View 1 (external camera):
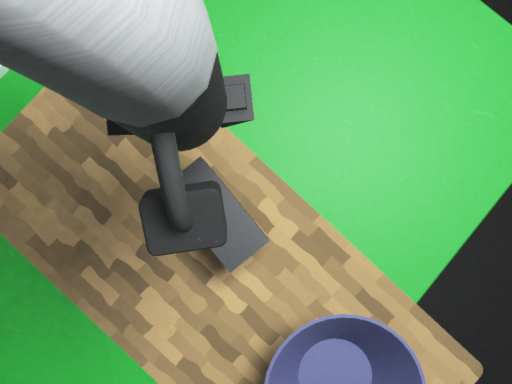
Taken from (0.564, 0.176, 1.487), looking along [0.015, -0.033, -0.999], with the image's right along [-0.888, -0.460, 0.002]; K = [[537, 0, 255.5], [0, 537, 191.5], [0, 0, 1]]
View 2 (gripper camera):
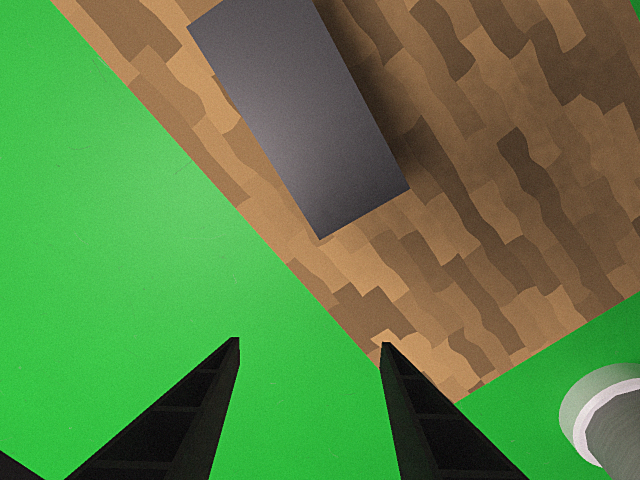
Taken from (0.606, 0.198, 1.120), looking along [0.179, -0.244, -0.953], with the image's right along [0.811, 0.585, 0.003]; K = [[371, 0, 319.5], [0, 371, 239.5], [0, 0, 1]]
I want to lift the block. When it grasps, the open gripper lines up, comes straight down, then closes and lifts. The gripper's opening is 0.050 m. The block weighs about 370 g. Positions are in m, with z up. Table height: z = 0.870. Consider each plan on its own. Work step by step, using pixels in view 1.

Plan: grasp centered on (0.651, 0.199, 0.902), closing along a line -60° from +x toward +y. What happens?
Open fingertips: (173, 170) and (175, 216)
Their height above the table: 0.032 m
Way in: clear.
The fingers overlap it by 0.040 m from their tips.
They meet a corner or a slope.
That's too steep for friction to hold.
Answer: It slips out as the fingers close.

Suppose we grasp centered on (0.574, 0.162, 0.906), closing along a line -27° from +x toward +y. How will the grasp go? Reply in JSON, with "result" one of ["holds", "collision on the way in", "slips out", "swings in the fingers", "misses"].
Open fingertips: (239, 176) and (266, 214)
Their height above the table: 0.036 m
Way in: clear.
Between the pads: nothing. They close 0.009 m to the side of it.
Answer: {"result": "misses"}
